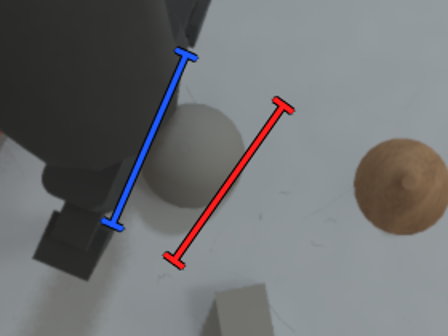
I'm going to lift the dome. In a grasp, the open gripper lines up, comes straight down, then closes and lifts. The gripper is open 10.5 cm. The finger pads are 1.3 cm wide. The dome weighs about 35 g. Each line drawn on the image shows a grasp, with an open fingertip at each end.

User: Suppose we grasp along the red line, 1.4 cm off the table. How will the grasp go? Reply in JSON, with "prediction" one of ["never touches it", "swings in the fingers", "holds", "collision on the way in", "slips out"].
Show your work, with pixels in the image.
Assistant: Open fingertips: (174, 260) and (283, 105)
Way in: clear.
The fingers overlap it by 0.7 cm from their tips.
They meet a corner or a slope.
That's too steep for friction to hold.
Answer: {"prediction": "slips out"}
